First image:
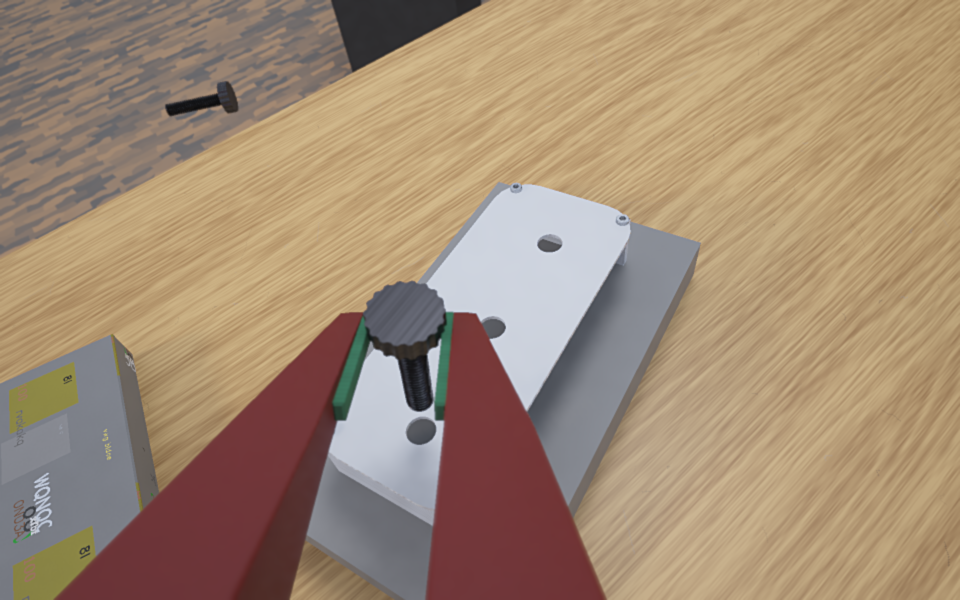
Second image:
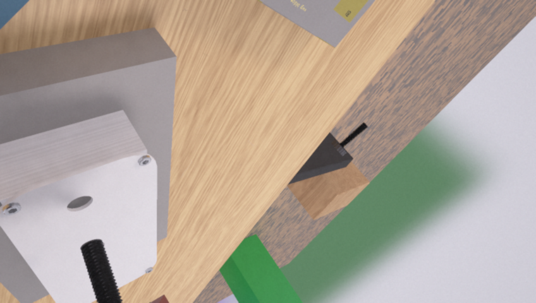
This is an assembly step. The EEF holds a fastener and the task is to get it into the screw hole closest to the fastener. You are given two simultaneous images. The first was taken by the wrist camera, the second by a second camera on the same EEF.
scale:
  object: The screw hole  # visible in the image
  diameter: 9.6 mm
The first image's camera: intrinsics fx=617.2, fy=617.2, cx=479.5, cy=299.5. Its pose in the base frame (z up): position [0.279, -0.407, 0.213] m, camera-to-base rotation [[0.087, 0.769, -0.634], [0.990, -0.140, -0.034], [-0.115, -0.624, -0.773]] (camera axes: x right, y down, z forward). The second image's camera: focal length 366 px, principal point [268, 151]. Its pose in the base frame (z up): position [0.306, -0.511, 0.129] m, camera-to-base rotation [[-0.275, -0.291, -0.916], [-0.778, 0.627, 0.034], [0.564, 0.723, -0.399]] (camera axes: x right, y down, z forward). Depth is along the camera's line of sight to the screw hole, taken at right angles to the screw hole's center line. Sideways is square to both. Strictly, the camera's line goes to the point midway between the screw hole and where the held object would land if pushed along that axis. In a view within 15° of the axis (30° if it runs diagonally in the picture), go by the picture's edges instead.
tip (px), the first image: [420, 400]
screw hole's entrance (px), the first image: [421, 430]
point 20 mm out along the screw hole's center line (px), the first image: [407, 397]
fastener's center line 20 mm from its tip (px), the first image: [413, 361]
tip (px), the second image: [91, 244]
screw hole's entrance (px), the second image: [80, 203]
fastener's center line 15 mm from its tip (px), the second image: [103, 281]
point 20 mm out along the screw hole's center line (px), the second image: [99, 246]
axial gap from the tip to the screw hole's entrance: 16.9 mm
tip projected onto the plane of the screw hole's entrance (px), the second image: [75, 208]
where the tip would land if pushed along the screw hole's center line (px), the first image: [430, 427]

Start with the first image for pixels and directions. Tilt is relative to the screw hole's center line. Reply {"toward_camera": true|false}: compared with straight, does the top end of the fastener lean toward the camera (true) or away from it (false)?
{"toward_camera": true}

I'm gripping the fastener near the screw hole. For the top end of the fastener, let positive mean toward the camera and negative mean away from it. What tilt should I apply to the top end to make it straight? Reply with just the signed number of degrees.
-2.3

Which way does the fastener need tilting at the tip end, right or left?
Right

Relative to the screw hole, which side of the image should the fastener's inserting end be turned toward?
Right
